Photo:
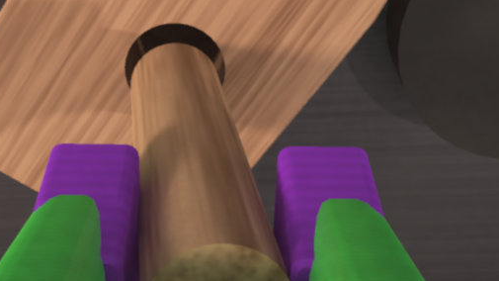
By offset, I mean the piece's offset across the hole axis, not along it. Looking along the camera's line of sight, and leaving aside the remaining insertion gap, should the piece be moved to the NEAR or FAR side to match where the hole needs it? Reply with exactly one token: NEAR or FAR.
NEAR
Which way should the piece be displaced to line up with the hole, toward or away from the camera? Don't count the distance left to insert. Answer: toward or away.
toward
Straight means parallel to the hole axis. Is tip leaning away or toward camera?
away
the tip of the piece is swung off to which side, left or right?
left
